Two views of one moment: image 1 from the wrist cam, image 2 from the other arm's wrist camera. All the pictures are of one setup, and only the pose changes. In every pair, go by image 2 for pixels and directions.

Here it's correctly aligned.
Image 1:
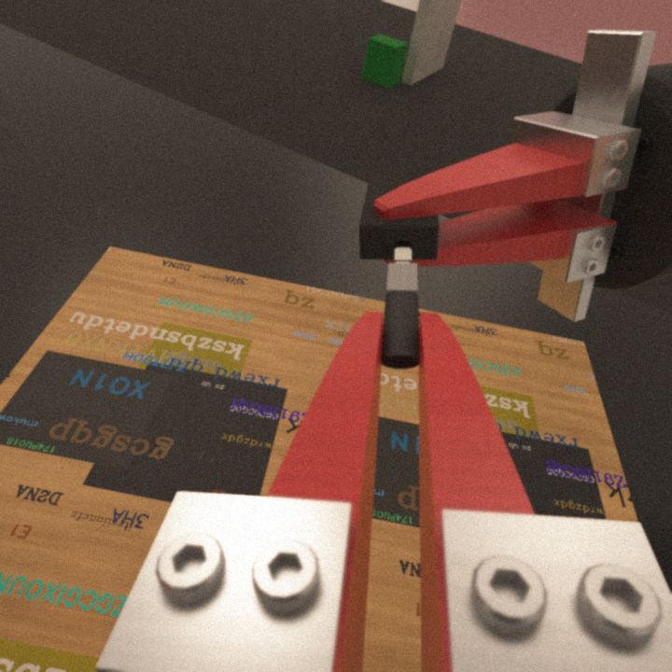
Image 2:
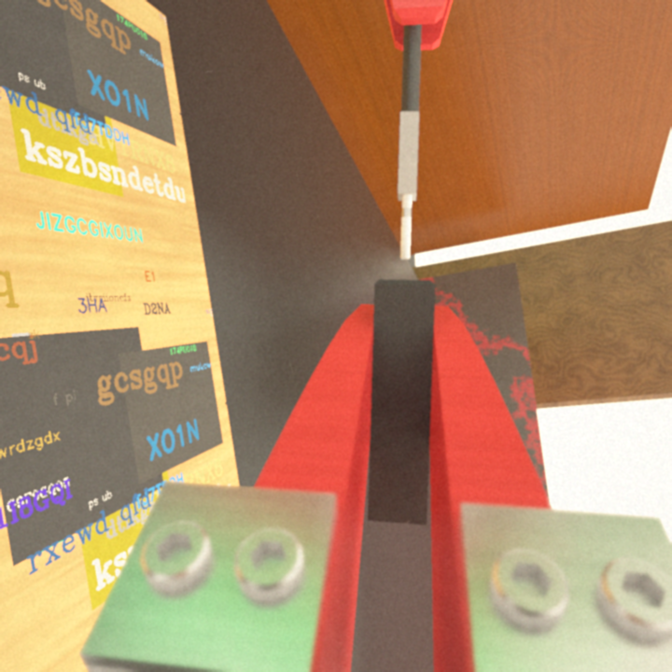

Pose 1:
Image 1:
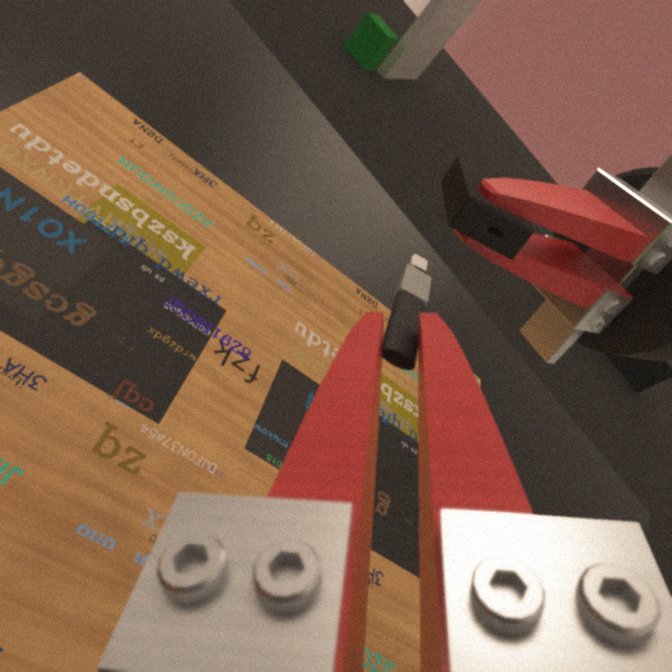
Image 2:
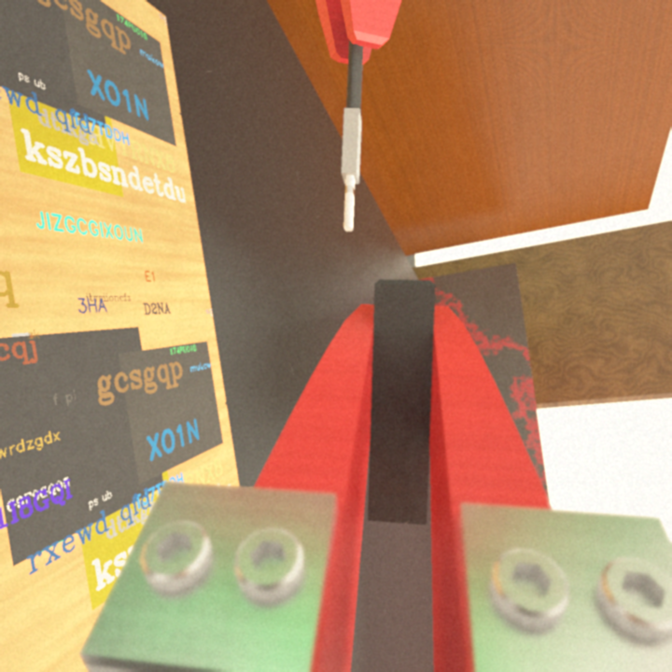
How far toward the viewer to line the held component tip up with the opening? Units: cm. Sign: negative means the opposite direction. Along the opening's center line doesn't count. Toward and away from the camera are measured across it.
1.80
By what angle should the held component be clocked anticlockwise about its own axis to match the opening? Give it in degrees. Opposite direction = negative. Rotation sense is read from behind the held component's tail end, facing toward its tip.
-1
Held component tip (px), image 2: (348, 228)
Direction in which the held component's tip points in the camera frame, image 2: [-0.04, 1.00, -0.04]
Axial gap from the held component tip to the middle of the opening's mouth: 1.22 cm

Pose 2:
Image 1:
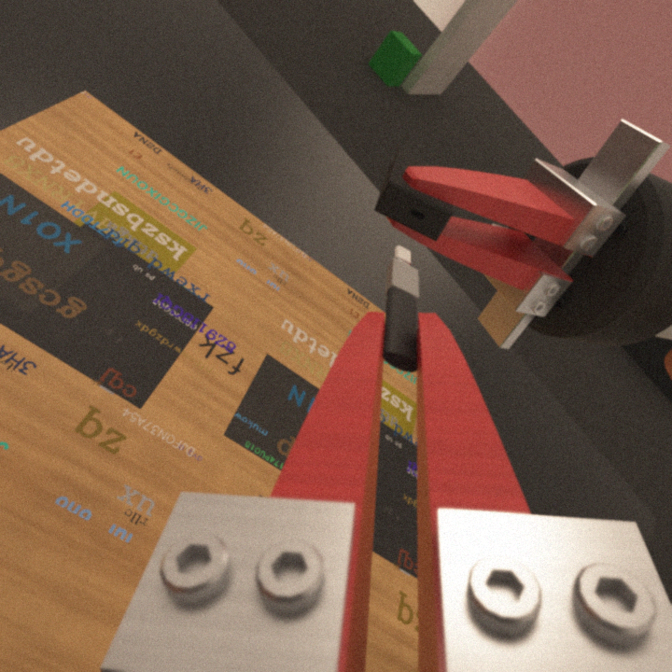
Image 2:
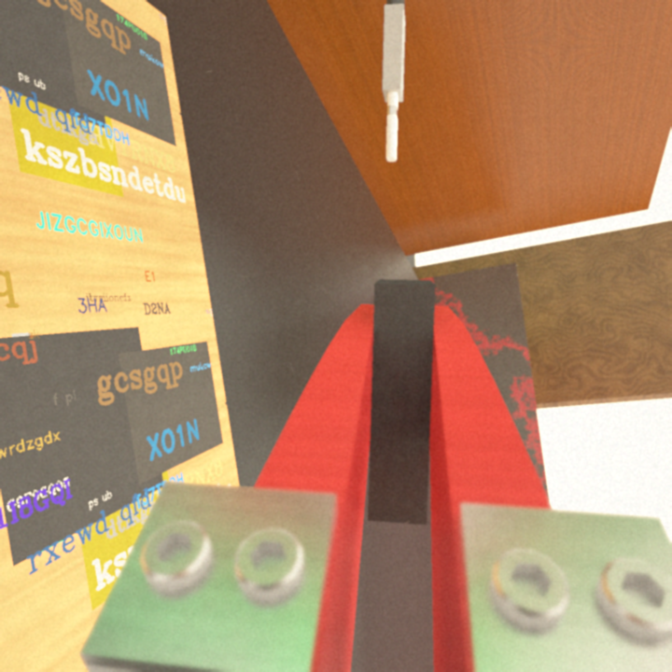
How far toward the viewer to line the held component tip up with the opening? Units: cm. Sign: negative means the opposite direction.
0.16
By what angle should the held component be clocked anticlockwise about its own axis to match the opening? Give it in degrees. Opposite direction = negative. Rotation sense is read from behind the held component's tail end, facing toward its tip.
2
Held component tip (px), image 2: (391, 159)
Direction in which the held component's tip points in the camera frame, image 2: [-0.02, 0.99, 0.12]
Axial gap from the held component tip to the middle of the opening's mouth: 2.33 cm

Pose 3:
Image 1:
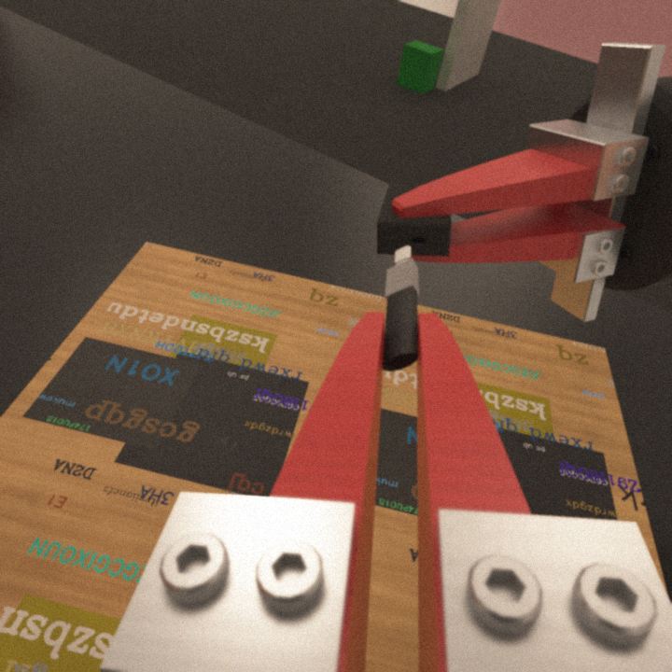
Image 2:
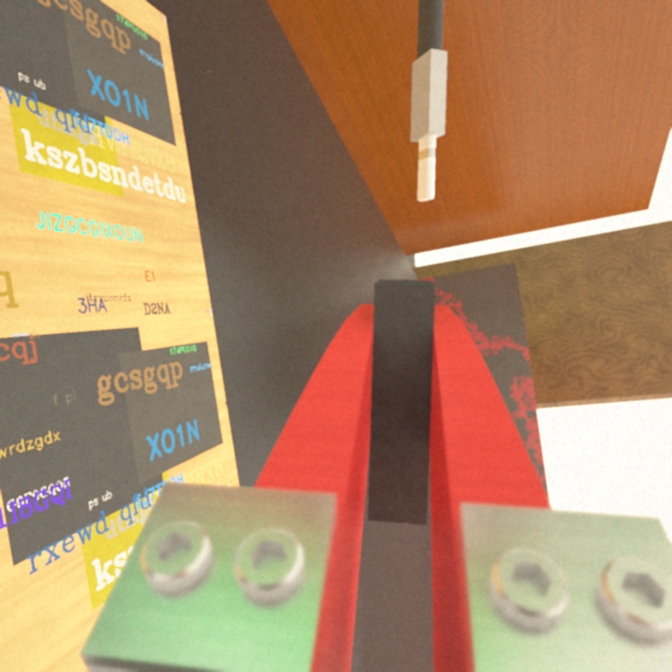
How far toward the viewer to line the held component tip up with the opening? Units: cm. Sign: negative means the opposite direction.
0.33
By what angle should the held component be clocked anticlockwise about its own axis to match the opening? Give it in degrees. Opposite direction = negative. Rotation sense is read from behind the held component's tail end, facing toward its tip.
-27
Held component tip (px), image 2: (425, 199)
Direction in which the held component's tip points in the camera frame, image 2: [-0.01, 0.99, 0.13]
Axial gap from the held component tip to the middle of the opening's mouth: 1.60 cm

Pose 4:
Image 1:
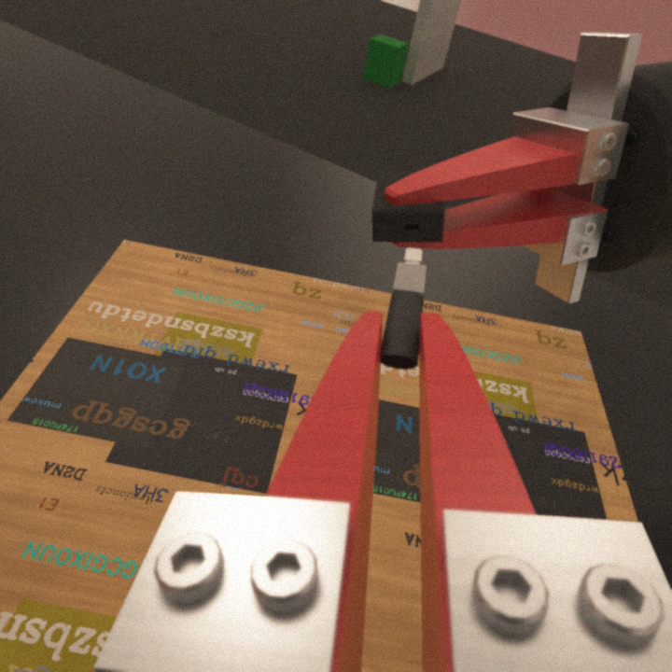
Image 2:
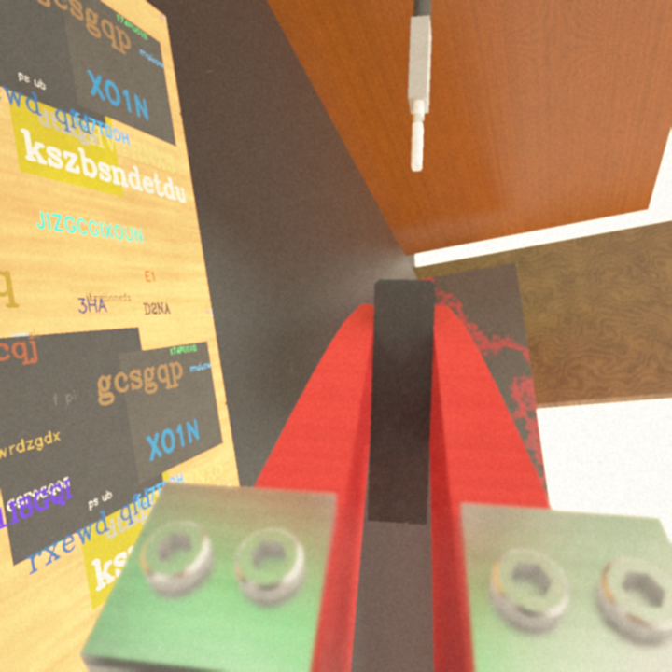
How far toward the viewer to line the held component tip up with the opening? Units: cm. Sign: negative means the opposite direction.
-0.04
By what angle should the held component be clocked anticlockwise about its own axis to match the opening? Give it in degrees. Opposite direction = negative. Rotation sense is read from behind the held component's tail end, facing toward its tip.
5
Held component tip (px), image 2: (416, 167)
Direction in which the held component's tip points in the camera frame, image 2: [-0.04, 1.00, 0.01]
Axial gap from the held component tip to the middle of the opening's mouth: 2.12 cm
